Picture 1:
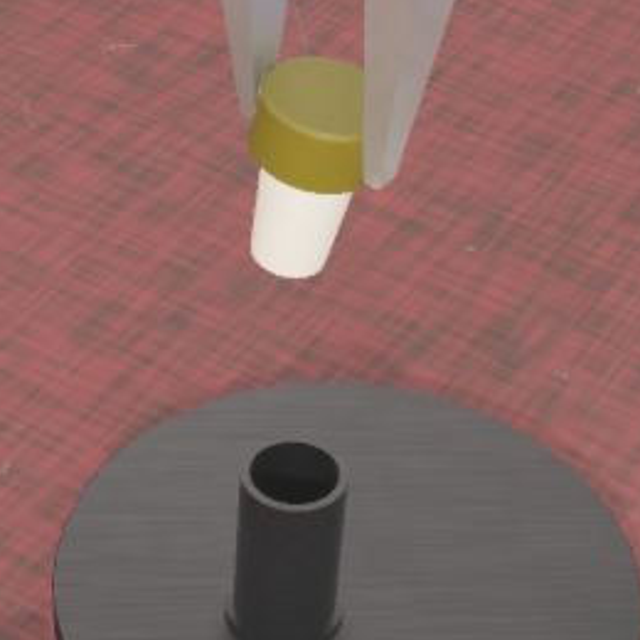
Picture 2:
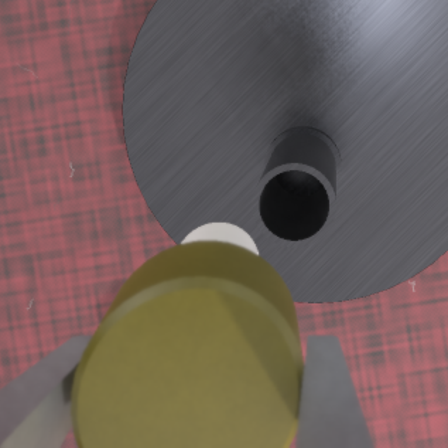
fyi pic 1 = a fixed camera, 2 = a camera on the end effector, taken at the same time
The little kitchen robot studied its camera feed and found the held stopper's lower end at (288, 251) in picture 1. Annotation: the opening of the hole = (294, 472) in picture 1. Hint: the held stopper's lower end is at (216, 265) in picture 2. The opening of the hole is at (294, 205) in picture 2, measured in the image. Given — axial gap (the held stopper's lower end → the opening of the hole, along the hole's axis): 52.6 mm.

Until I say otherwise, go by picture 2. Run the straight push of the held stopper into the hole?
No. Swing the held stopper's rear end 6° left and 6° to the far side, pivoting on its tip. Shift the held stopper 12.3 mm right and 2.2 mm to the far side. Then slide it straight in.
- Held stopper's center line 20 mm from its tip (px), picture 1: (307, 178)
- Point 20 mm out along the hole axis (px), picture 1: (299, 405)
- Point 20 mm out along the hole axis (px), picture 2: (288, 232)
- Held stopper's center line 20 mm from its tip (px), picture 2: (207, 314)
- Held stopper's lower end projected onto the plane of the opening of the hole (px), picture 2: (255, 184)
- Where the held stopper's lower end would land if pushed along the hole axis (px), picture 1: (275, 435)
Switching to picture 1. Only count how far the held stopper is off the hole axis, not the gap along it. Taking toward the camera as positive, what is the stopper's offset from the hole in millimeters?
-11.5 mm
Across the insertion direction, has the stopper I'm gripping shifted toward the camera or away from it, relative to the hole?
It has shifted away from the camera.
